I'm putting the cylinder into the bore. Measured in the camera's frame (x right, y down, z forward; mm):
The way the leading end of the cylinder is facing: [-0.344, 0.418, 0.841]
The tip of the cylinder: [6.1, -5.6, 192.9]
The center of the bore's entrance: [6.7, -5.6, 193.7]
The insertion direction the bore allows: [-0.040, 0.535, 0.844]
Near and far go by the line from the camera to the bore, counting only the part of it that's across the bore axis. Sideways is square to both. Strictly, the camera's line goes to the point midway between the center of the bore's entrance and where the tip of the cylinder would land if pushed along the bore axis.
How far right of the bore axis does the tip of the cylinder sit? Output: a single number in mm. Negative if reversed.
-1
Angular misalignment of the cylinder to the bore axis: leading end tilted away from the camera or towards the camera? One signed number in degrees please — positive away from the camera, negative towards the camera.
4
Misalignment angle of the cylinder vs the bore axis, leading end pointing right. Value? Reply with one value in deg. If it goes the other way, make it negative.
-18
